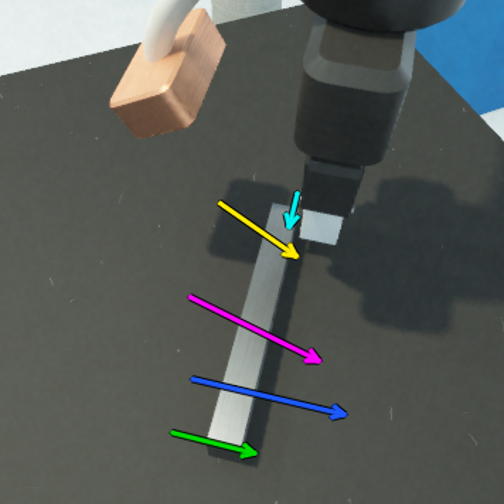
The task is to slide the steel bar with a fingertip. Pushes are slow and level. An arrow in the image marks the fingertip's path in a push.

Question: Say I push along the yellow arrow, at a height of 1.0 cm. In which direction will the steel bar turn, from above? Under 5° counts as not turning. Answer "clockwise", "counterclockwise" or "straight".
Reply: clockwise
